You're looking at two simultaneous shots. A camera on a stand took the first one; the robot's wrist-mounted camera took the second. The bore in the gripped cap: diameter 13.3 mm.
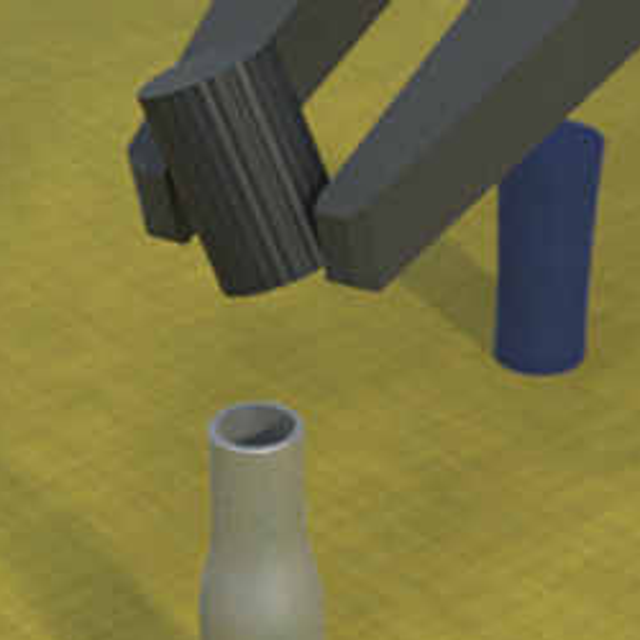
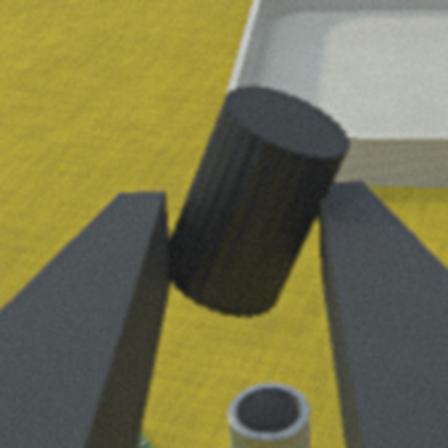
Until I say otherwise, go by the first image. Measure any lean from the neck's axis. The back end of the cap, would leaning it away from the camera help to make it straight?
No

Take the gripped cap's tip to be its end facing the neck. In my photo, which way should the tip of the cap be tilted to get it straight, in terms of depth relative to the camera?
Away from the camera

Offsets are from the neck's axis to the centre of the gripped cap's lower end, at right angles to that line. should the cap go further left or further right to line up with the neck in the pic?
further left

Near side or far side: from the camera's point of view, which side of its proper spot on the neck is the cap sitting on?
Near side

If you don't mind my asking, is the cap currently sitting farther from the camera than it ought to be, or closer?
closer

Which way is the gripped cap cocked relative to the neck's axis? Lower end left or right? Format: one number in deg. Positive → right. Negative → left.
+21

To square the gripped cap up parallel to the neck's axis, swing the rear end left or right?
Right
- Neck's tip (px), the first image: [255, 425]
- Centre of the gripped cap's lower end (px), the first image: [287, 263]
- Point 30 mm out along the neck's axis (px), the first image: [249, 209]
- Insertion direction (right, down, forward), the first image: [0.05, 0.80, 0.60]
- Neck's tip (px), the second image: [268, 409]
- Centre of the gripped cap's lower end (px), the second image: [220, 277]
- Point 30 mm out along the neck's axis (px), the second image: [258, 243]
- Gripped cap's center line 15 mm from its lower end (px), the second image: [259, 188]
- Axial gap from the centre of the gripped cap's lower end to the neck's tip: 24 mm
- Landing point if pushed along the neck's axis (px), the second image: [232, 409]
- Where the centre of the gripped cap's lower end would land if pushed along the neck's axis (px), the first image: [291, 438]
